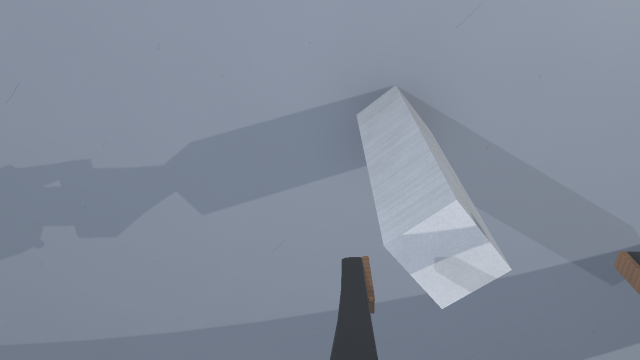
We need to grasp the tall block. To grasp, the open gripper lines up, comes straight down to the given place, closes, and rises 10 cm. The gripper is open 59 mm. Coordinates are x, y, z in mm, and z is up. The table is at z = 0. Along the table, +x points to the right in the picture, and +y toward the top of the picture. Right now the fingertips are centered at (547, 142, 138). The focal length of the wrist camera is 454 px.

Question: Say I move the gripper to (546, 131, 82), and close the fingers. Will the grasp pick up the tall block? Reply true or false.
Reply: true
